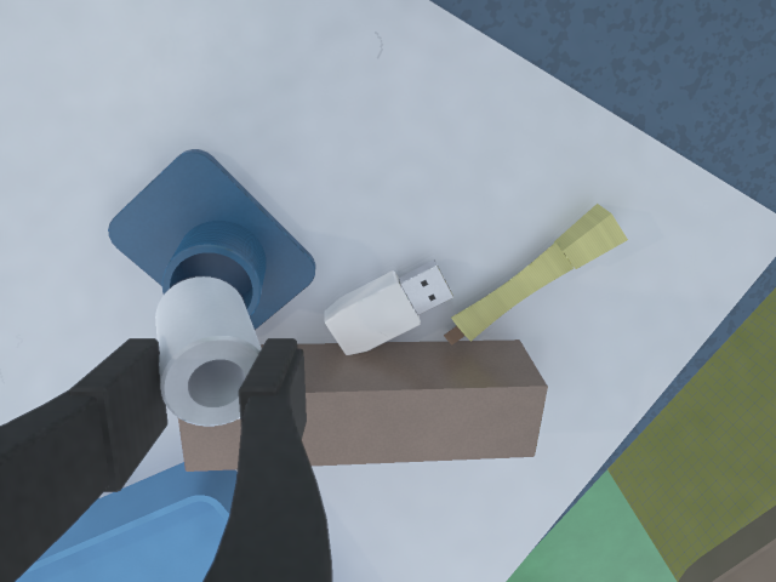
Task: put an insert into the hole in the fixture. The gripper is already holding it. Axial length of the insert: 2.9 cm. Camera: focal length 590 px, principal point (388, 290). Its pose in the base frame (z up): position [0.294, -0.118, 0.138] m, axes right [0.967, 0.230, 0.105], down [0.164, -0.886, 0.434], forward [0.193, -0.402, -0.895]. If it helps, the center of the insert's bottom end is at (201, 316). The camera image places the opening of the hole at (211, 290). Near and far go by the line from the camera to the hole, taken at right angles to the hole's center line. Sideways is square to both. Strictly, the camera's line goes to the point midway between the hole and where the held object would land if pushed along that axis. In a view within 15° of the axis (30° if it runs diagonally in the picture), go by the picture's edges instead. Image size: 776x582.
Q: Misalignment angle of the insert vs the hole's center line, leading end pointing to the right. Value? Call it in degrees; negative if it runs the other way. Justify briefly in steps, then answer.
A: Leading end at (201, 316)
20 mm back along its center line: (211, 360)
If it were straight, that would be at (183, 364)
The difference has a component of 24.7 px to the right
At about 5.2 px/mm, that's 24.7 / 5.2 = 4.8 mm
Its rear end leans asin(4.8 / 20) = 14° that way, so its leading end points to the left
Answer: -14

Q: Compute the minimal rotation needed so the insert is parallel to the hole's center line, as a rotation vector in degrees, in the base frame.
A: [4, -15, 0]

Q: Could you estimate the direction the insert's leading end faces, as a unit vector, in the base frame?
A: [-0.26, -0.07, -0.96]

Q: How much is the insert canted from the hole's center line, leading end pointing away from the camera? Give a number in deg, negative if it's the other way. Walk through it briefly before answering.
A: Leading end at (201, 316)
20 mm back along its center line: (211, 360)
If it were straight, that would be at (183, 364)
The difference has a component of 10.2 px nearer to the camera
At about 4.27 px/mm, that's 10.2 / 4.27 = 2.4 mm
Its rear end leans asin(2.4 / 20) = 7° that way, so its leading end points further from the camera
Answer: 7

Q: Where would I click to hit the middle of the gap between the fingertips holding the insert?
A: (216, 382)

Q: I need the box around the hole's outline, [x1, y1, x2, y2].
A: [169, 252, 252, 325]

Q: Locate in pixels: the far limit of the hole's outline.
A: (199, 322)

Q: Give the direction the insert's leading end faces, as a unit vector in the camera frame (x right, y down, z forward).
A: [-0.36, -0.40, 0.84]

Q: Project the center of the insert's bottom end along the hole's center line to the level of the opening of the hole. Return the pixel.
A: (211, 290)

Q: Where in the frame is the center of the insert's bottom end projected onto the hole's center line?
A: (201, 316)

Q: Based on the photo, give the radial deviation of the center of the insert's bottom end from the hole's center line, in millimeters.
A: 0.0 mm

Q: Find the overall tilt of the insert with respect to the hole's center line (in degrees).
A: 15°
